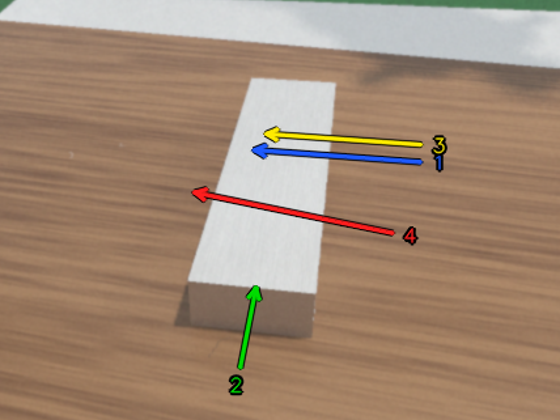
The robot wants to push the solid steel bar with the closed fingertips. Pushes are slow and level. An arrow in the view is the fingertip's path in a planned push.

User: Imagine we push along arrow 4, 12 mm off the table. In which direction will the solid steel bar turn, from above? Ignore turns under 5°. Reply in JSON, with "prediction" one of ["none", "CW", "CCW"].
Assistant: {"prediction": "CW"}
